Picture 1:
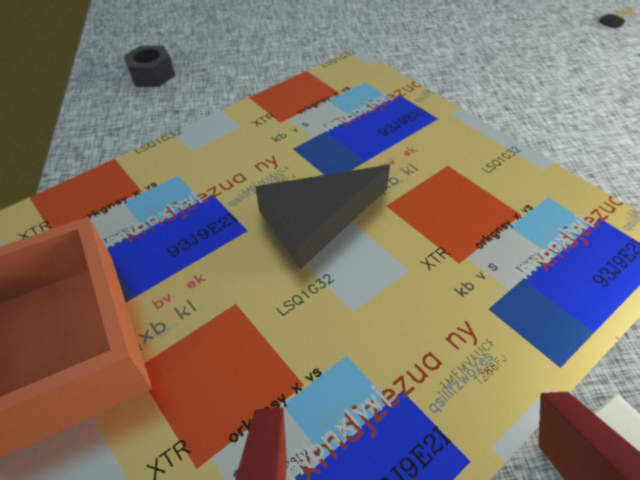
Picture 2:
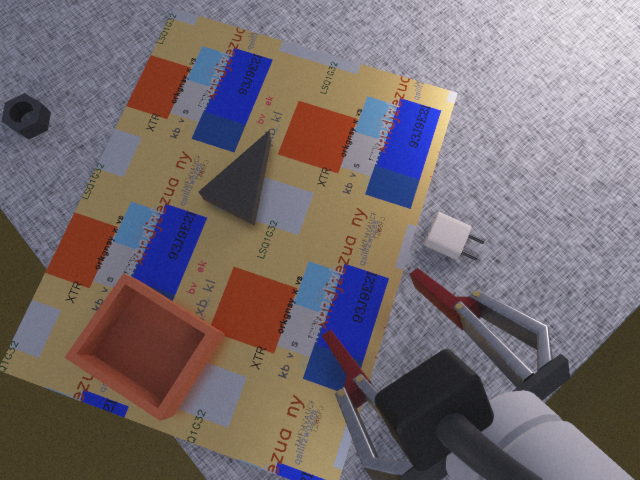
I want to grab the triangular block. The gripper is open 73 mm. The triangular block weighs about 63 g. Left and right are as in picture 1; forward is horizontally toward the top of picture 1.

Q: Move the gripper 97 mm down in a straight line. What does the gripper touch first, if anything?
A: Nothing
